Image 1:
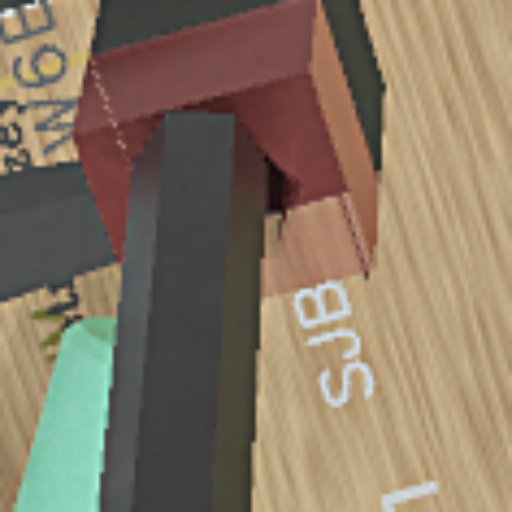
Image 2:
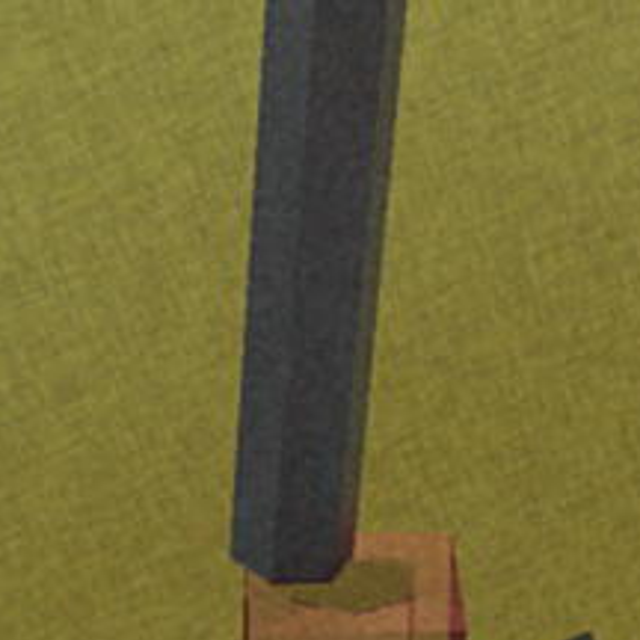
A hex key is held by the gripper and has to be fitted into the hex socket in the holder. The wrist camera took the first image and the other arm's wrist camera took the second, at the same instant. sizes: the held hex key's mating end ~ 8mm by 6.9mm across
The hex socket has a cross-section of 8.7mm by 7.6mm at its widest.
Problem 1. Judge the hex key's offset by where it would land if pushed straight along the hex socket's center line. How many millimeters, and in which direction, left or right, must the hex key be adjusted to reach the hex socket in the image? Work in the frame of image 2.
3.8 mm, right
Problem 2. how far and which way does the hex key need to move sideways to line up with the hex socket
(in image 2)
3.8 mm right
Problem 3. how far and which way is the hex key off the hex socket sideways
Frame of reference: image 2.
3.8 mm left
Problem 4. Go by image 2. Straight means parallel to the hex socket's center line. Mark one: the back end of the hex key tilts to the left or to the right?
right
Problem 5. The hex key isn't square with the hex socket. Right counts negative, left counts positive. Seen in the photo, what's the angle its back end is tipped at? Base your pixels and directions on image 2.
-5°
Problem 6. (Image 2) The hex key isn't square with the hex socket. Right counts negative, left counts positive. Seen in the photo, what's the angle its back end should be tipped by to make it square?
5°
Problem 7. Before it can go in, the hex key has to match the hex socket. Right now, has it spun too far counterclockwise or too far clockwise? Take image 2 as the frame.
clockwise
